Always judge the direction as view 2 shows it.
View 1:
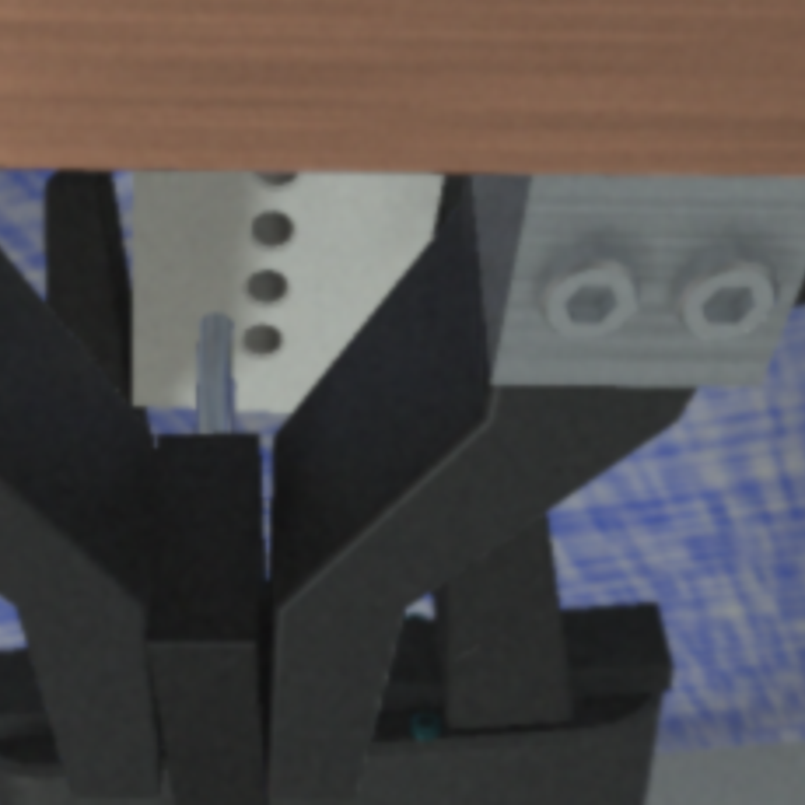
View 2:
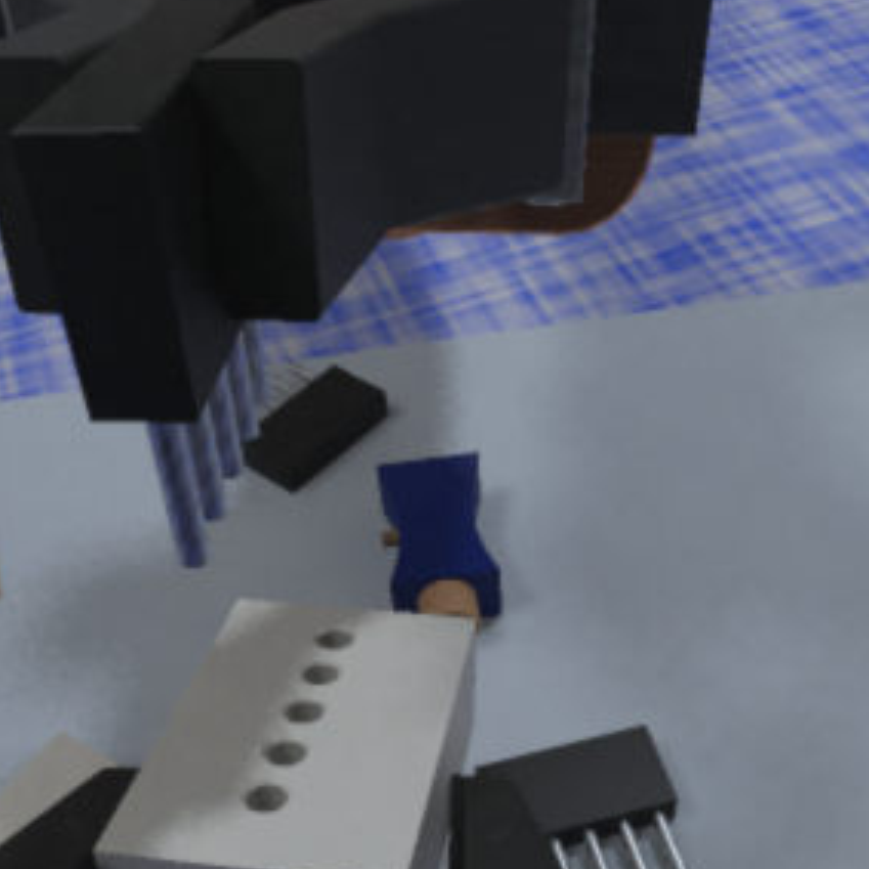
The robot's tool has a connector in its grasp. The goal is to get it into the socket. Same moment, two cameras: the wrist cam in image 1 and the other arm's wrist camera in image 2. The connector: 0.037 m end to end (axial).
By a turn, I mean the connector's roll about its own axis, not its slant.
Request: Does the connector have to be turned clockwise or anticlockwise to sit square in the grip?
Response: Clockwise
